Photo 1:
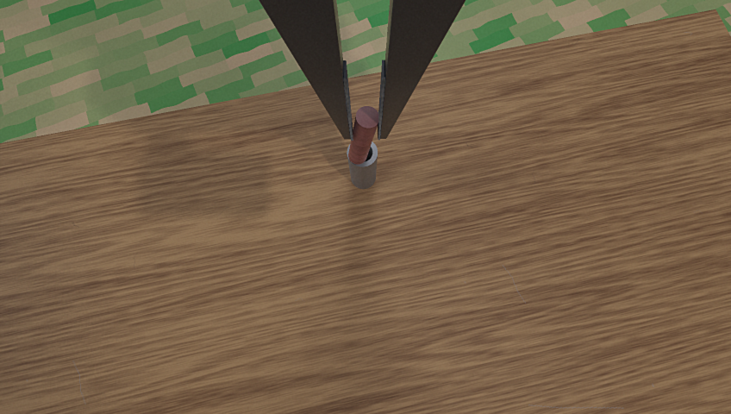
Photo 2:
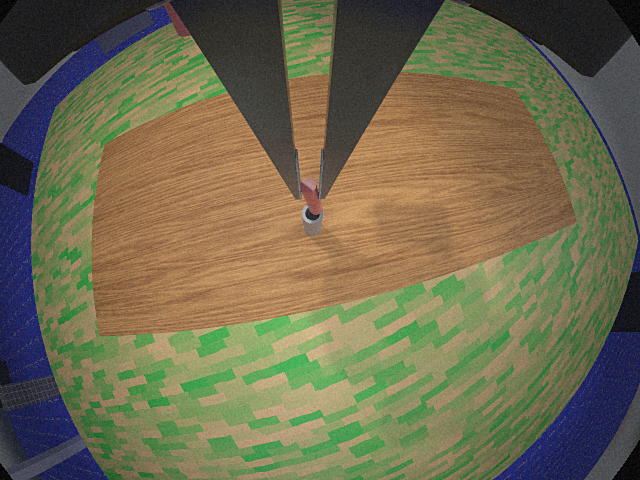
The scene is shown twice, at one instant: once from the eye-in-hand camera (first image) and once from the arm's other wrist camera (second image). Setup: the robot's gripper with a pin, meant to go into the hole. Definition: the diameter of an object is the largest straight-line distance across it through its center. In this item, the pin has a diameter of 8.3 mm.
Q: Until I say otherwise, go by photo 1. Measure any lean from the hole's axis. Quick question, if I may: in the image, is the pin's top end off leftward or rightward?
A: It is off 7.3° rightward.

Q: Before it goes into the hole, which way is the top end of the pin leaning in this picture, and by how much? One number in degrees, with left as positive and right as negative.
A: -7.3°

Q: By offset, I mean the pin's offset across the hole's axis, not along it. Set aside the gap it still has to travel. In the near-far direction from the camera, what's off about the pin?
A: It's too near the camera.

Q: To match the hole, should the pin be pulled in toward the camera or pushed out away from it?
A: Pushed out

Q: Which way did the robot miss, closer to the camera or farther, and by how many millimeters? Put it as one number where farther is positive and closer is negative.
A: -2.4 mm

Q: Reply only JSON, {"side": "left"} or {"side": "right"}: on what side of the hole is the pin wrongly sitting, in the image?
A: {"side": "left"}

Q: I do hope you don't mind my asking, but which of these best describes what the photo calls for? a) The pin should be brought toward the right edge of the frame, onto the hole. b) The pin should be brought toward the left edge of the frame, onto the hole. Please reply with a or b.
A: a

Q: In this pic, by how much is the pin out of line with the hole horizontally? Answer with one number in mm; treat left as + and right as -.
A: +2.2 mm
